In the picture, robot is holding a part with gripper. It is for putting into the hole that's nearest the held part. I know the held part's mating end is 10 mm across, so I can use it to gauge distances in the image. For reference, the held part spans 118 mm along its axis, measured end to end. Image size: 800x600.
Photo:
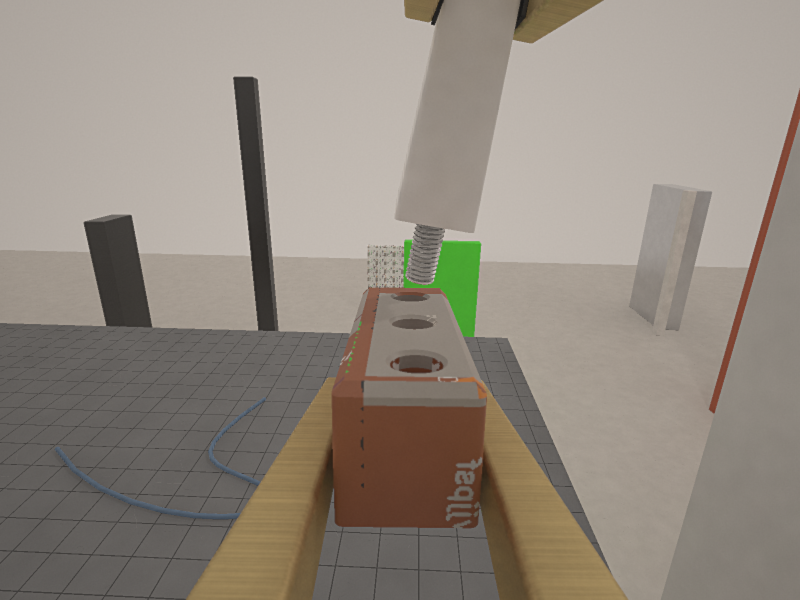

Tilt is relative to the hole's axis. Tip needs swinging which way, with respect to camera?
Toward the camera.
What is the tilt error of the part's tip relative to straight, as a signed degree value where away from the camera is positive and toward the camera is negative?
+12°
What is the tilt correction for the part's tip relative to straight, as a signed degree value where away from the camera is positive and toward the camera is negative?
-12°
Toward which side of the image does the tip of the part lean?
Left
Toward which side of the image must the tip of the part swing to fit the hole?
Right
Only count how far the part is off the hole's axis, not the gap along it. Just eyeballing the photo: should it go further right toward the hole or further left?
It should go further left.
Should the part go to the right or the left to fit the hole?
It should go to the left.
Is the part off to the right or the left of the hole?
It's off to the right.
